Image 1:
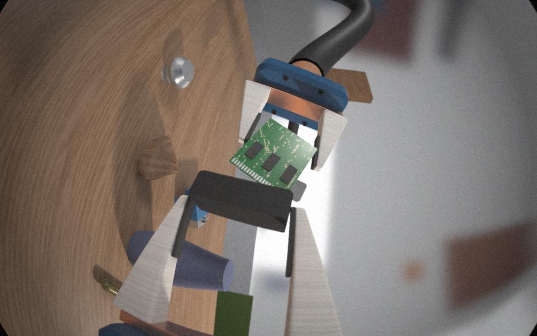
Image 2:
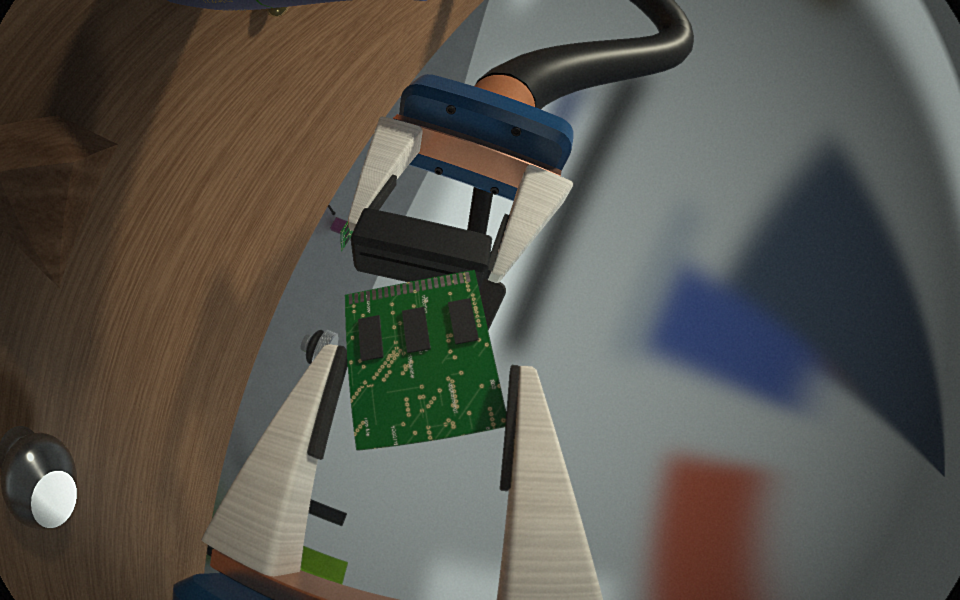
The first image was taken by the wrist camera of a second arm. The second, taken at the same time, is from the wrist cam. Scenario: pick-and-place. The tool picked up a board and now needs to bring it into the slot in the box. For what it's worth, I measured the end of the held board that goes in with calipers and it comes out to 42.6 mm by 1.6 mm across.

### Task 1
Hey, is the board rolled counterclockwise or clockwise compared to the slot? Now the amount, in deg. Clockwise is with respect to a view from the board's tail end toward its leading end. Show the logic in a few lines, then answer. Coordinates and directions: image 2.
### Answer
Across its leading end, its midline runs from (346, 295) to (473, 271)
Matched to the slot, that would run from (342, 287) to (472, 279)
So it's rolled about 14° counterclockwise
=> Counterclockwise, 14 deg
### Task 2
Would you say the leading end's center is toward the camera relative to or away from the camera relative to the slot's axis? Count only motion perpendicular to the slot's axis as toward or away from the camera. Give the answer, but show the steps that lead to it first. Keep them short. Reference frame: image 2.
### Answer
Image 2: leading end at (408, 283), slot at (416, 265)
Image 1: leading end at (255, 180), slot at (247, 191)
Let g be the gap along the axis, d the offset away from image 2's camera, and s the offset to the right in image 2
s ≈ -0.9 mm
In image 2 it looks 6.0 mm out along the axis: 0.82 g + 0.57 d = 6.0
In image 1 it looks 2.2 mm across the axis (right is positive): -0.36 d + 0.93 s = 2.2
Solving: g = 13.2 mm, d = -8.4 mm
=> Toward
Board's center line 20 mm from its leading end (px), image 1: (272, 158)
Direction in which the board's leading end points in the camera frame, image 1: [-0.56, 0.69, -0.46]
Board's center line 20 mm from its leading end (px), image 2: (415, 342)
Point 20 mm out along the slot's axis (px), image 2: (403, 314)
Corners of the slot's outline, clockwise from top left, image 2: (359, 251), (475, 277), (473, 280), (359, 254)
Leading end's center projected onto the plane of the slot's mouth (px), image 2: (417, 251)
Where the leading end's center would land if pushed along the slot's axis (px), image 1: (248, 198)
